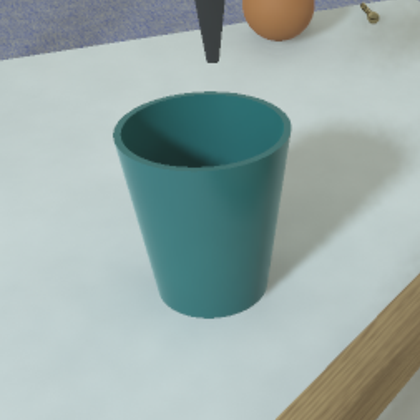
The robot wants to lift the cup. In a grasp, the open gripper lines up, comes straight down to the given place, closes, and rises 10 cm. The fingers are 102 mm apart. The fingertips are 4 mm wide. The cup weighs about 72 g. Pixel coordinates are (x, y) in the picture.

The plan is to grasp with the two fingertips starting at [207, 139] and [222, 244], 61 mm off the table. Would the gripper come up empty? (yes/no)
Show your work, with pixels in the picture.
Way in: clear.
The fingers overlap it by 32 mm from their tips.
Width at the pads: 83 mm
Once gripped, the pads press on it head-on.
Weight: about 72 g
Center of mass: [208, 215], 5 mm horizontally from the middle of where it's gripped
The pads can hold that.
Answer: no
